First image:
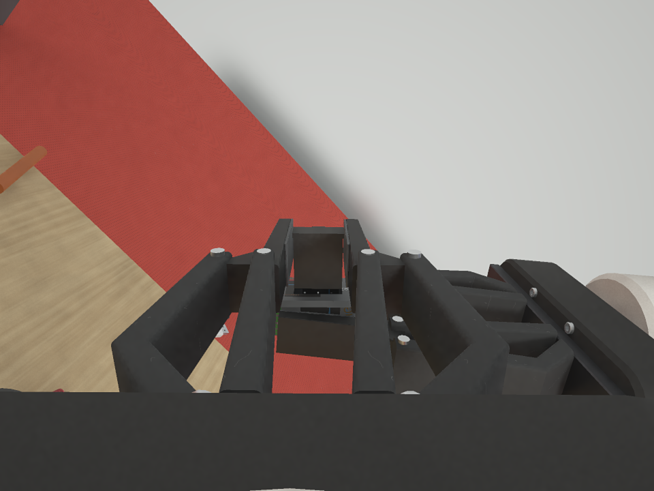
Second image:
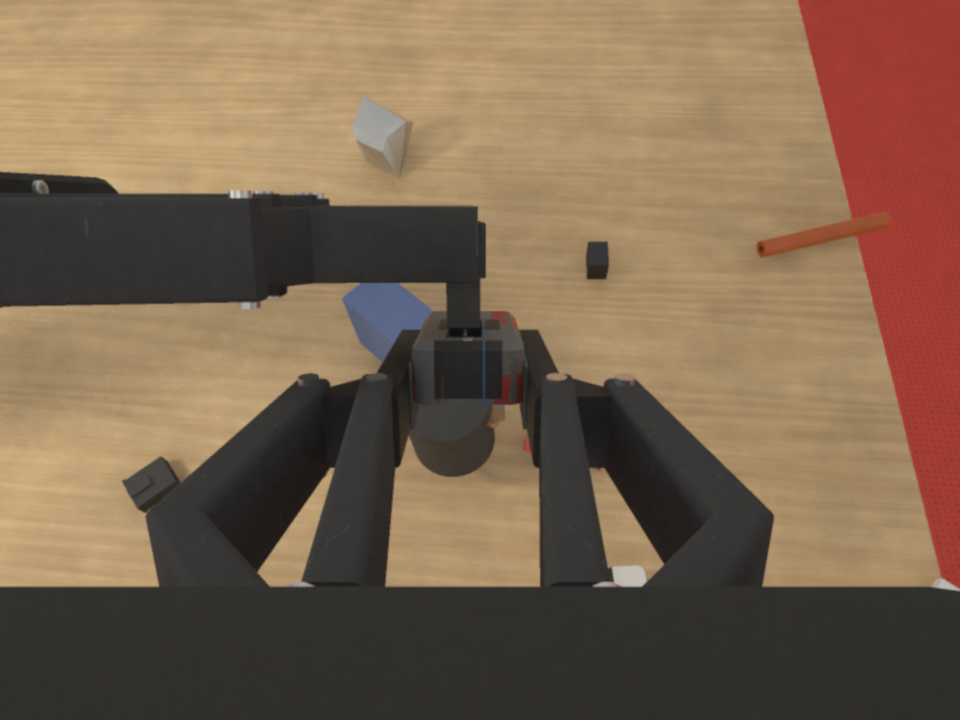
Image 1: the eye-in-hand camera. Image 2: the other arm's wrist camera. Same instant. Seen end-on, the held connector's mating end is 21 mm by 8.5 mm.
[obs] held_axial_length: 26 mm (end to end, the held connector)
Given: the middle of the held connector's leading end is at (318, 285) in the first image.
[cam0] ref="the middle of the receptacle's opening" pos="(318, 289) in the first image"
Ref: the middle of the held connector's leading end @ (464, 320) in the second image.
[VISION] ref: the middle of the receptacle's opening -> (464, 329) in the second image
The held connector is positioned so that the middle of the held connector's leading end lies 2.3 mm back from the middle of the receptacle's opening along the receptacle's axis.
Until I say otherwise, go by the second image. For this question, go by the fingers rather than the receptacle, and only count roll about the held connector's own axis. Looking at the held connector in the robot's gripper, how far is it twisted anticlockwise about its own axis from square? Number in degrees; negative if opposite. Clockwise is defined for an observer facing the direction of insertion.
0
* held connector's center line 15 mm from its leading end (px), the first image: (318, 253)
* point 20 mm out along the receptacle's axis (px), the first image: (318, 247)
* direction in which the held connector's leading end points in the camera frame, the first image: [-0.01, 0.94, 0.34]
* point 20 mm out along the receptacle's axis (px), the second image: (464, 254)
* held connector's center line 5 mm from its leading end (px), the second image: (464, 302)
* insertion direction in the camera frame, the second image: [0.00, 0.97, 0.24]
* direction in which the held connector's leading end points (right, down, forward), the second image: [0.00, 0.97, 0.25]
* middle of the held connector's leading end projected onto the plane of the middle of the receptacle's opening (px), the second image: (464, 329)
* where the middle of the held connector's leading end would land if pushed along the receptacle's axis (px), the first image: (318, 289)
